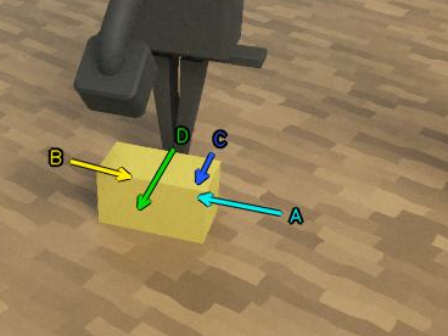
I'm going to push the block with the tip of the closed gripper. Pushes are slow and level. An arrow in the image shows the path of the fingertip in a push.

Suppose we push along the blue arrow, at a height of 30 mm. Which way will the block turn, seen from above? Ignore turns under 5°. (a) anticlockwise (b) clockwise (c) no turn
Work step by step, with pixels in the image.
The push goes from (211, 154) to (198, 182).
In the image, it goes mostly down.
The center of mass is at (158, 191). Projected to the push's height, it's at (159, 177).
The push's line passes right of the center of mass.
Pushing down, right of the center of mass, turns it clockwise.
Answer: b
